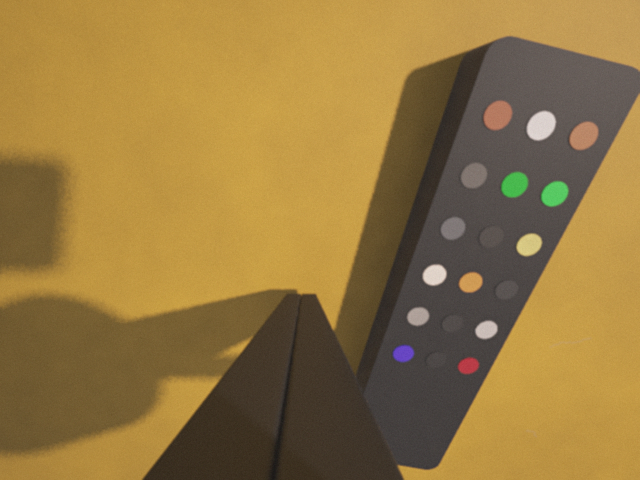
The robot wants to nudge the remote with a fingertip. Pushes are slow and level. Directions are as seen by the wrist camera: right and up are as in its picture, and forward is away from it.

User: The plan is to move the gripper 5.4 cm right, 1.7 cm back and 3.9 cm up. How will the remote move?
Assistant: It slides, and turns clockwise by about 15° (seen from above).

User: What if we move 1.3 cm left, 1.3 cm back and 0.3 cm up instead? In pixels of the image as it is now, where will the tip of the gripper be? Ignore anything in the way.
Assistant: (258, 304)
